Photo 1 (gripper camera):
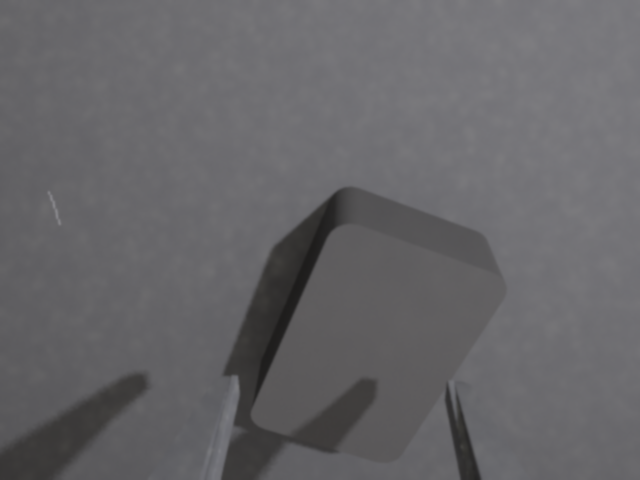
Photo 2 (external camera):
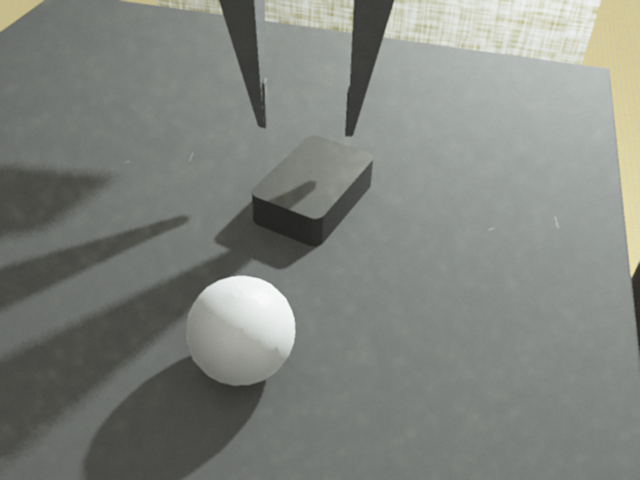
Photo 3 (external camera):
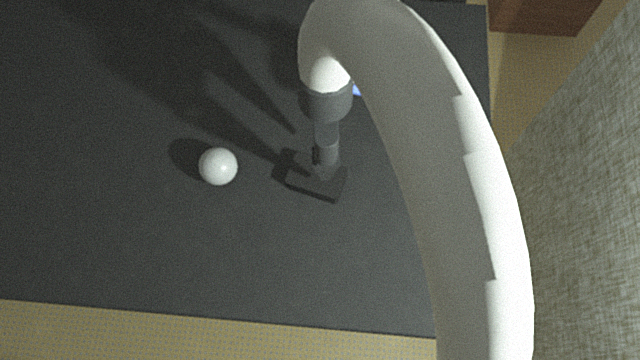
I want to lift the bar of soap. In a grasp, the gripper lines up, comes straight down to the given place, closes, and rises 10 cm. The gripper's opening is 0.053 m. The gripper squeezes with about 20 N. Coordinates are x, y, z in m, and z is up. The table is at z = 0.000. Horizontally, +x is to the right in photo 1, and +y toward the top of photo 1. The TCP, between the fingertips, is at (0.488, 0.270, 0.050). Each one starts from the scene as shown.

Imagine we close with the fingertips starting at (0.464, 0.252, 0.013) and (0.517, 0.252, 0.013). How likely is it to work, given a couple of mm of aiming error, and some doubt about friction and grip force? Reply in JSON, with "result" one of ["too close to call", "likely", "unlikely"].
{"result": "unlikely"}

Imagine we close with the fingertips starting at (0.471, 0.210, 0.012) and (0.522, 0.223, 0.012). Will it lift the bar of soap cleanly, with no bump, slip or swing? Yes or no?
No

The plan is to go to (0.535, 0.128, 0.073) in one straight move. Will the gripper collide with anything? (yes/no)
no

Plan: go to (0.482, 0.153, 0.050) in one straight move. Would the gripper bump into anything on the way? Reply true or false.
false

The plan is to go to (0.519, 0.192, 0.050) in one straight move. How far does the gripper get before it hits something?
All the way
